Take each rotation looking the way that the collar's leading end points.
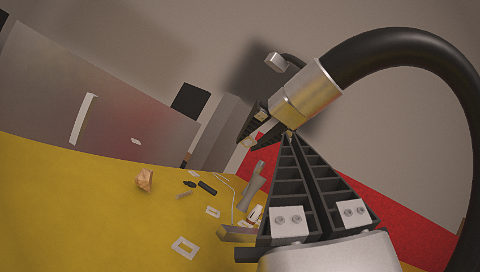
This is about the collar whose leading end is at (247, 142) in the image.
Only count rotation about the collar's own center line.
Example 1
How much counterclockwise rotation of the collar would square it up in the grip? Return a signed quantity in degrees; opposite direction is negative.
-15.2
